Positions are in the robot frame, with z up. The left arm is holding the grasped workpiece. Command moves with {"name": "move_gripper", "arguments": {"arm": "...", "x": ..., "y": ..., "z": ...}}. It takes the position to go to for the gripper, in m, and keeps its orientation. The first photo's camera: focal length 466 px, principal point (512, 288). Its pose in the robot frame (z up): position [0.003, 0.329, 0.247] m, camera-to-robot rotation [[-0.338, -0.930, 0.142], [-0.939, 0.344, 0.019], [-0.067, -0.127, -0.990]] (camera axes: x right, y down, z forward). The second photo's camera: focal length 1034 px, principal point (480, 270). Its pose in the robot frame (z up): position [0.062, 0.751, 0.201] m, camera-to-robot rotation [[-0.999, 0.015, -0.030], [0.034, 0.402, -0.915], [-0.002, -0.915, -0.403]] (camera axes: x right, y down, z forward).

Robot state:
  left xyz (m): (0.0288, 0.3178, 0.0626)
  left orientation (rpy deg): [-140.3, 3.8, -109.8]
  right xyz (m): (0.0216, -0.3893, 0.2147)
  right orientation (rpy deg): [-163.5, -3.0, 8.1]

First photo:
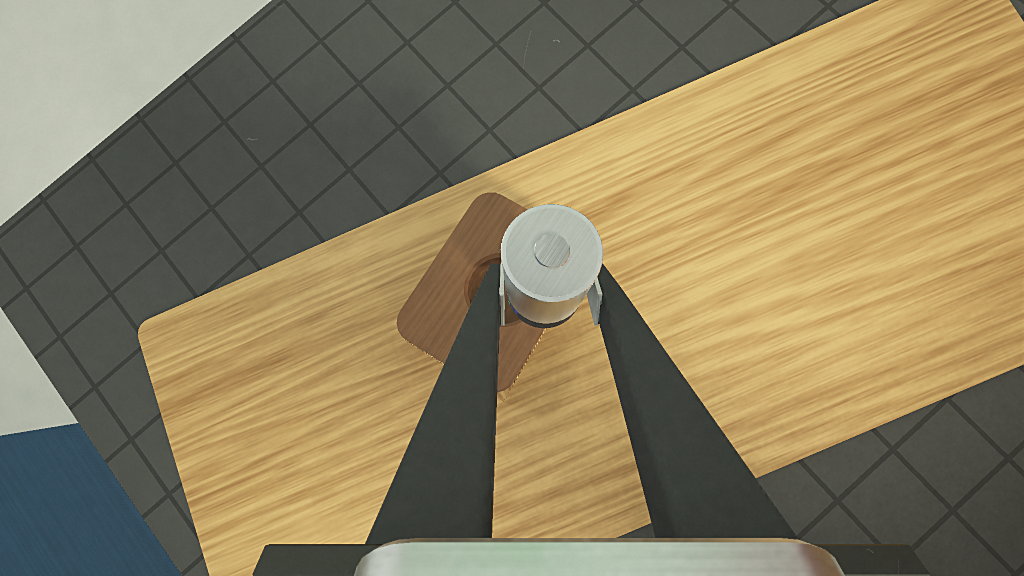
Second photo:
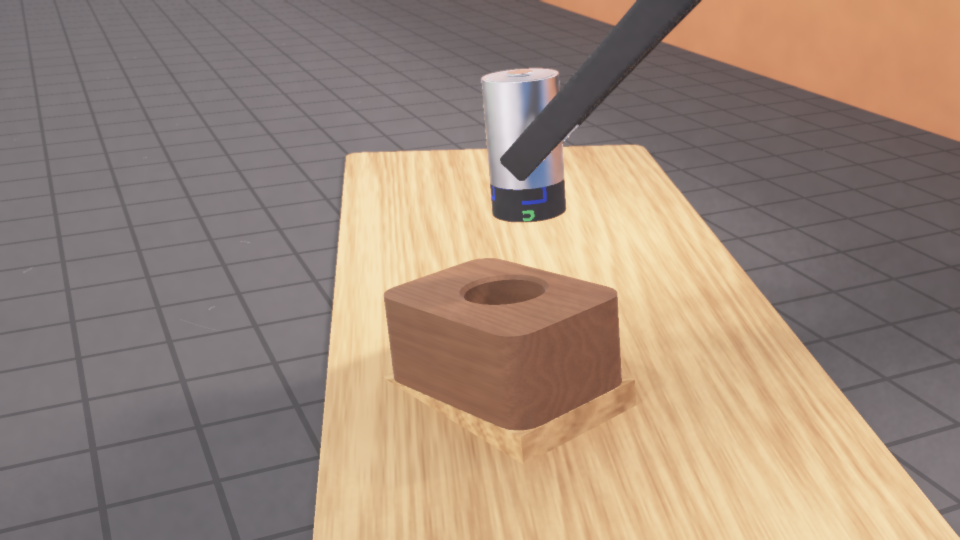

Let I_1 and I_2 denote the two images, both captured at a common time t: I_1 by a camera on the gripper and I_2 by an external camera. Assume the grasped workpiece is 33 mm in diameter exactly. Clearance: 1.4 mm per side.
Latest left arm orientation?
[-140.3, 3.8, -109.8]

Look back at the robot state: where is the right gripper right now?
(0.0216, -0.3893, 0.2147)

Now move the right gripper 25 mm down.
{"name": "move_gripper", "arguments": {"arm": "right", "x": 0.0216, "y": -0.3893, "z": 0.1897}}
